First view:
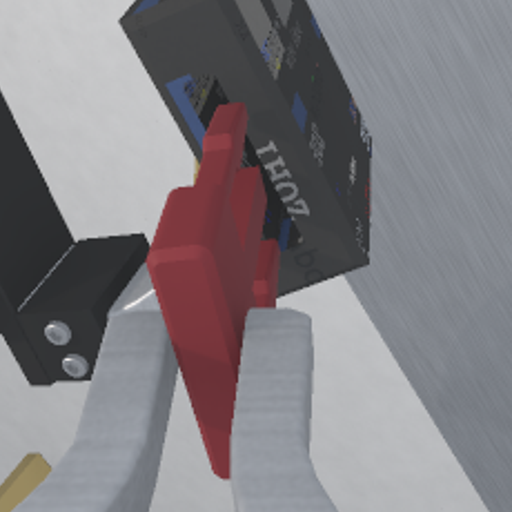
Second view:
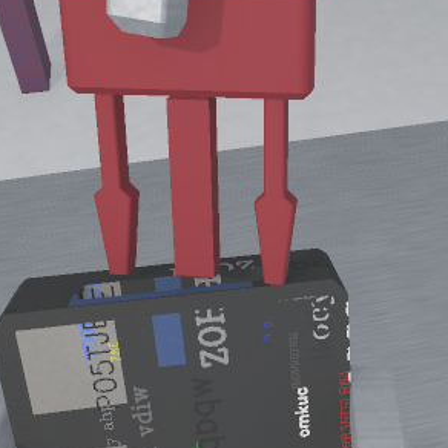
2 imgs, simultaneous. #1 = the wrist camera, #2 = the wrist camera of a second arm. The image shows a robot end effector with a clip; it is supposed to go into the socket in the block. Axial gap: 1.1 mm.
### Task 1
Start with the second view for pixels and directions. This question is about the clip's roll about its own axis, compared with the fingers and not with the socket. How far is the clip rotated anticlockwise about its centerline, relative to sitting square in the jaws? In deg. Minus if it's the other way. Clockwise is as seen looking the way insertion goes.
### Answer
7
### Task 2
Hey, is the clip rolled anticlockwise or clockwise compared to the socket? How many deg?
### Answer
15° clockwise
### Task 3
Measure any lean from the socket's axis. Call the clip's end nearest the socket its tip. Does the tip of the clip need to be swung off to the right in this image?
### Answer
Yes.
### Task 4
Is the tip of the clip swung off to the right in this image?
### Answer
No.
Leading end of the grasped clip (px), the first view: x=249, y=183
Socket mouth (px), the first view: x=244, y=166
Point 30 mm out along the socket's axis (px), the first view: x=212, y=278
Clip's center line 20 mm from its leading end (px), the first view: x=234, y=263
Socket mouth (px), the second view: x=183, y=281
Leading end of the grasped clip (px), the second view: x=198, y=273
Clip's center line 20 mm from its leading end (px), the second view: x=193, y=143
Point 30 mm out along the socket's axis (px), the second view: x=158, y=79
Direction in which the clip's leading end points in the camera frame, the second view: [-0.01, 0.94, 0.33]
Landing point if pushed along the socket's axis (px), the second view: x=199, y=280
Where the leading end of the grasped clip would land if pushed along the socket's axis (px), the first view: x=250, y=179
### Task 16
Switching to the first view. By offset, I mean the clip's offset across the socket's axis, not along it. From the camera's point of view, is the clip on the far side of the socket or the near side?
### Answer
The far side
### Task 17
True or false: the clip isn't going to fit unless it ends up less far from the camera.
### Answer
True
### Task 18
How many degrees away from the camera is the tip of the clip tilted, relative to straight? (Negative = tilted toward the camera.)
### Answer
-3°
